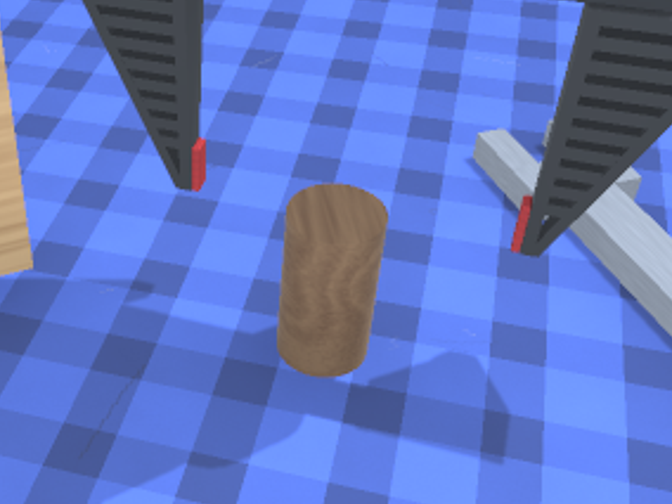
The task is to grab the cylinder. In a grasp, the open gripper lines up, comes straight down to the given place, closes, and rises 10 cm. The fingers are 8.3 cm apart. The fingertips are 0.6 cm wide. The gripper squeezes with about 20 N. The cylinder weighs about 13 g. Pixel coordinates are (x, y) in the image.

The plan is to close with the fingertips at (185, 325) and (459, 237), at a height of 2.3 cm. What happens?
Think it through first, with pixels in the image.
Way in: clear.
The fingers overlap it by 2.3 cm from their tips.
Width at the pads: 2.4 cm
Once gripped, the pads press on it head-on.
Weight: about 13 g
Center of mass: (328, 282), 0.1 cm horizontally from the middle of where it's gripped
The pads can hold that.
Answer: It's held firmly, and lifts cleanly.
